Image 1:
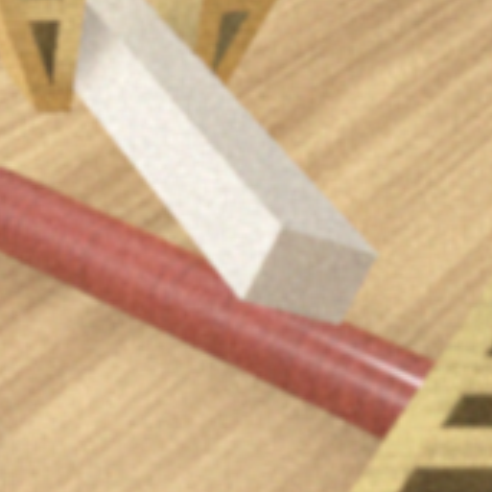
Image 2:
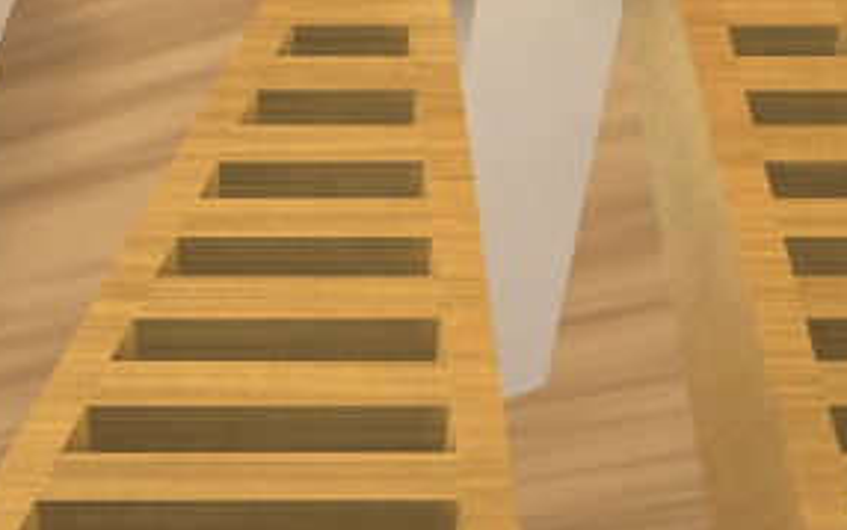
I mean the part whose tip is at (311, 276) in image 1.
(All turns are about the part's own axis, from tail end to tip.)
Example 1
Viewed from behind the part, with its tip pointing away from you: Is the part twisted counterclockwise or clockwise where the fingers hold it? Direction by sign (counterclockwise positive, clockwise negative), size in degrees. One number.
21.5

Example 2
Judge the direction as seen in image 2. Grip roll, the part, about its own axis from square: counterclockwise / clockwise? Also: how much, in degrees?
21.5° counterclockwise

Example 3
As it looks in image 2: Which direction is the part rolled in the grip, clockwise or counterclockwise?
counterclockwise
